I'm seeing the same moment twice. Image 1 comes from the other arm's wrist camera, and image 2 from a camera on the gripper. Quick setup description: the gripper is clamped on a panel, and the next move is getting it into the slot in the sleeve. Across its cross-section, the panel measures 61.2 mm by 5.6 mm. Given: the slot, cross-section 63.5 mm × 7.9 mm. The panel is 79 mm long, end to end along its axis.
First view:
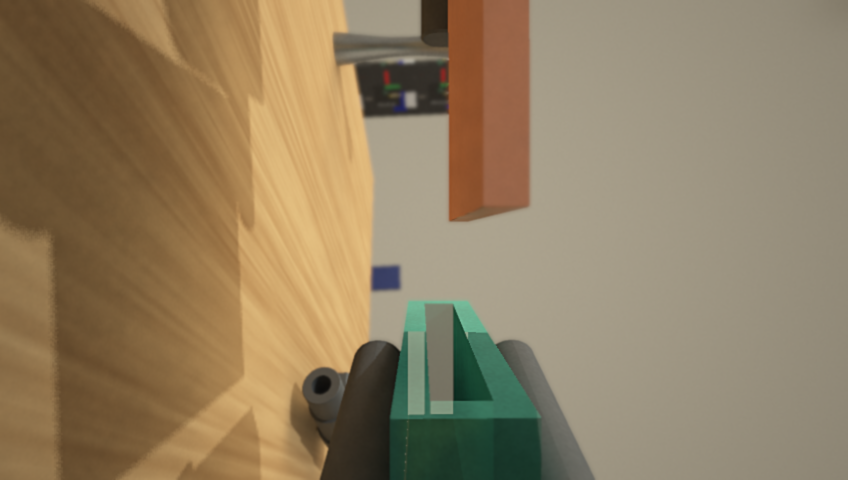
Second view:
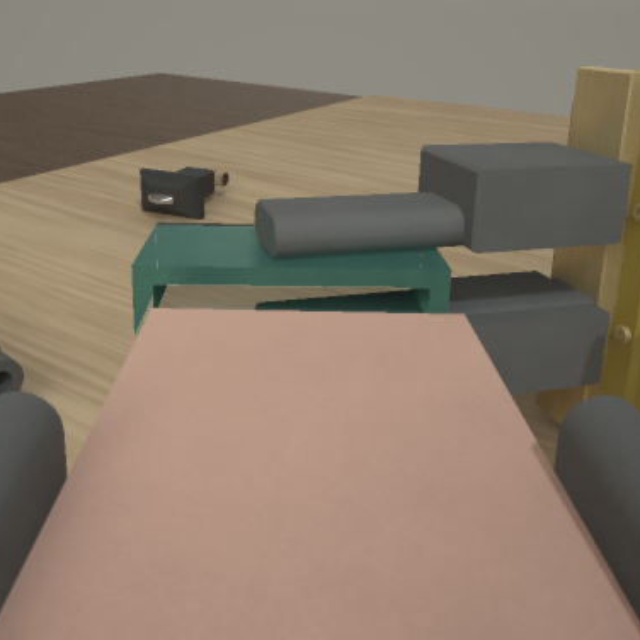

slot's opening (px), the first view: (445, 333)
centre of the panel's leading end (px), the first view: (473, 217)
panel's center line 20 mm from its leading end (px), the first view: (473, 113)
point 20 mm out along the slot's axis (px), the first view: (446, 233)
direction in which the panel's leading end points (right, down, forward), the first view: [0.00, 1.00, 0.00]
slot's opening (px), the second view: (292, 302)
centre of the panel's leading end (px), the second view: (308, 324)
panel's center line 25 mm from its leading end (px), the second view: (310, 387)
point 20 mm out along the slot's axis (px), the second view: (293, 340)
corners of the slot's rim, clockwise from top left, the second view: (152, 285), (430, 288), (427, 320), (153, 317)
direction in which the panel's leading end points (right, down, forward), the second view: [-0.01, -0.27, 0.96]
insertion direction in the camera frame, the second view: [-0.03, -0.27, 0.96]
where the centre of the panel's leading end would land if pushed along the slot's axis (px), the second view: (304, 281)
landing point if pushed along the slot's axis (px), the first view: (473, 337)
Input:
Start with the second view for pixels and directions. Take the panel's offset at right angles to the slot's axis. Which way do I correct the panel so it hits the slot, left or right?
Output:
left
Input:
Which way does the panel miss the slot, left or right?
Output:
right
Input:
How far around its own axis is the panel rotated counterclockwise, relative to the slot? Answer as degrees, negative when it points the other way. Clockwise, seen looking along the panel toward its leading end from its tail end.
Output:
0
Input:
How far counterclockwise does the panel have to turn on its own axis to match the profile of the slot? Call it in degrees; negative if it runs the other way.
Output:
0
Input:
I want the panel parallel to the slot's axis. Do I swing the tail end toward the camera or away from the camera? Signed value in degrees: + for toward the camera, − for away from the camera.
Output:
0
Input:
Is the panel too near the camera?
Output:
Yes
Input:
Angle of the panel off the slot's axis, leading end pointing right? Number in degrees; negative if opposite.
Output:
1
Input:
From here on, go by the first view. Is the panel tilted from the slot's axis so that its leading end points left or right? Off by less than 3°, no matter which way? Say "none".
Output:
none
